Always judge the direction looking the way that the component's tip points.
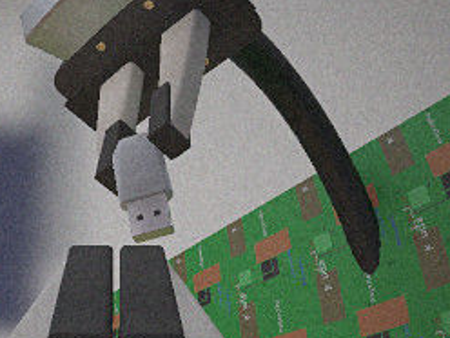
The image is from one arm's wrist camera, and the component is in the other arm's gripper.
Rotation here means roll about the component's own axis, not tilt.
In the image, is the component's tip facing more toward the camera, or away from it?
toward

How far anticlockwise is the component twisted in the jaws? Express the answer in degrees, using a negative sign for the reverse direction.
27.4
